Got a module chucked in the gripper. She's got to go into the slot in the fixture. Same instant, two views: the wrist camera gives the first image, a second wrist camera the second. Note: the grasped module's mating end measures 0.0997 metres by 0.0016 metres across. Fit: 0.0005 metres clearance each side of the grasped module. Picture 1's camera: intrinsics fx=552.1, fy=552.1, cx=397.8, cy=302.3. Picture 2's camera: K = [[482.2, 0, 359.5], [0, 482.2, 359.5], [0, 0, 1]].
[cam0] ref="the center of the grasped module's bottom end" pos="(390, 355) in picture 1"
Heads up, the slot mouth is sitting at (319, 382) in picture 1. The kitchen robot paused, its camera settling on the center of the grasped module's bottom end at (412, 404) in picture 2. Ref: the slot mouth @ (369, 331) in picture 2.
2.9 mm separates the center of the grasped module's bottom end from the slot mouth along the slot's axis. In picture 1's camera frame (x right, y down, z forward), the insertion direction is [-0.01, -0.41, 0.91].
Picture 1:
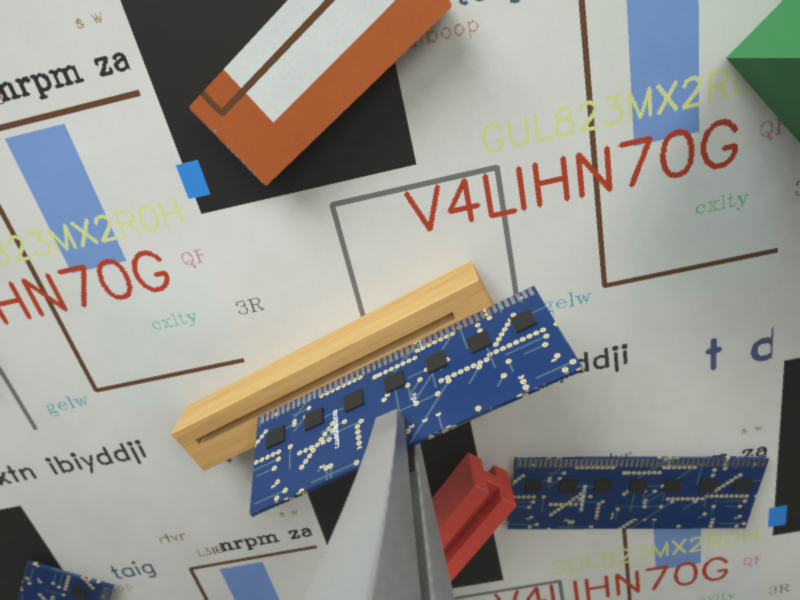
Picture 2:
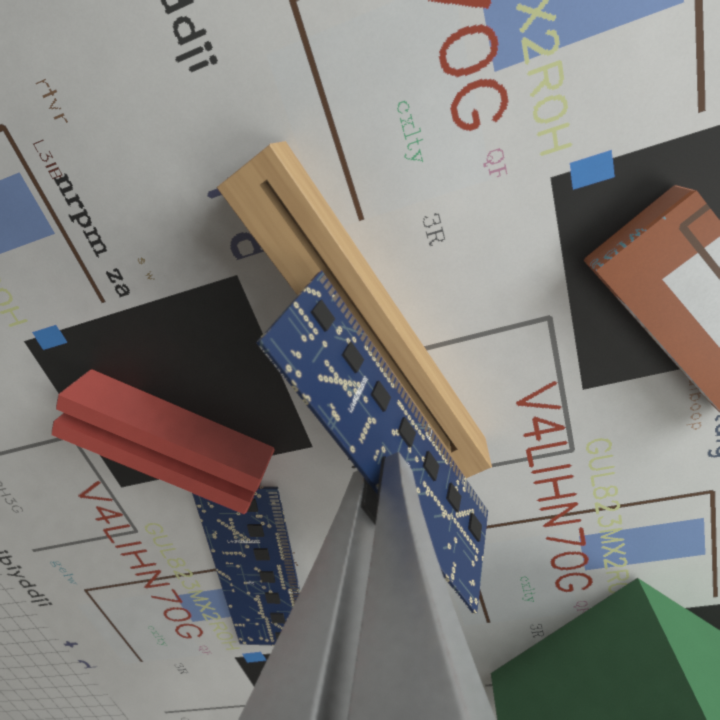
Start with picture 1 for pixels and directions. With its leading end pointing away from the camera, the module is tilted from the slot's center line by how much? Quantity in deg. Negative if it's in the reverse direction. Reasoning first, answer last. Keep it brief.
Leading end at (390, 355)
30 mm back along its center line: (404, 427)
If it were straight, that would be at (389, 410)
The difference has a component of 17.3 px further from the camera
At about 3.05 px/mm, that's 17.3 / 3.05 = 5.7 mm
Its tail end leans asin(5.7 / 30) = 11° that way, so its leading end points nearer to the camera
Answer: -11

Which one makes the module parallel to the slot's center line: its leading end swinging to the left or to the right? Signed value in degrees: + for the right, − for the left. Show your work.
Leading end at (390, 355)
30 mm back along its center line: (404, 427)
If it were straight, that would be at (389, 410)
The difference has a component of 17.3 px to the right
At about 3.64 px/mm, that's 17.3 / 3.64 = 4.8 mm
Its tail end leans asin(4.8 / 30) = 9° that way, so its leading end points to the left
Answer: 9

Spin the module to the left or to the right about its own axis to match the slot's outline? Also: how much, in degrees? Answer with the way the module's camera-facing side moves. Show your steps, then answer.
Across its leading end, its midline runs from (265, 415) to (526, 290)
Matched to the slot, that would run from (267, 416) to (525, 288)
So it's rolled about 1° to the right
Answer: 1° left

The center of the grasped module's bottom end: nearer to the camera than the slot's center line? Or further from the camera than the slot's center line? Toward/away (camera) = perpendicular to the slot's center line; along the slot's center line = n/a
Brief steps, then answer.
Picture 1: leading end at (390, 355), slot at (319, 382)
Picture 2: leading end at (412, 404), slot at (369, 331)
Let g be the gap along the axis, d the offset away from picture 1's camera, and s the offset to the right in picture 1
s ≈ 22.0 mm
In picture 1 it looks -12.8 mm out along the axis: 0.54 g + 0.84 d - 0.09 s = -12.8
In picture 2 it looks 17.7 mm across the axis (right is positive): -0.99 d + 0.14 s = 17.7
Solving: g = 2.9 mm, d = -14.8 mm
Answer: Nearer

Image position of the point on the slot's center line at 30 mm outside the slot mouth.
(306, 438)

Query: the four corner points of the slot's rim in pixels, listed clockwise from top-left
(199, 437), (447, 314), (451, 320), (203, 442)

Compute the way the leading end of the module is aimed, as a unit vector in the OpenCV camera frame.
[-0.14, -0.58, 0.80]

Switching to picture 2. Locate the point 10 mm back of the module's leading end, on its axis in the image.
(405, 425)

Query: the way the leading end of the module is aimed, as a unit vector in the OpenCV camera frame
[0.29, -0.55, 0.78]

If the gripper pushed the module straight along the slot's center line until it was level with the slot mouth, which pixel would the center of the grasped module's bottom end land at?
(412, 399)

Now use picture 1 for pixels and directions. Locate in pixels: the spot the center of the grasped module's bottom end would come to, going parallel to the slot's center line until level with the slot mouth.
(390, 351)
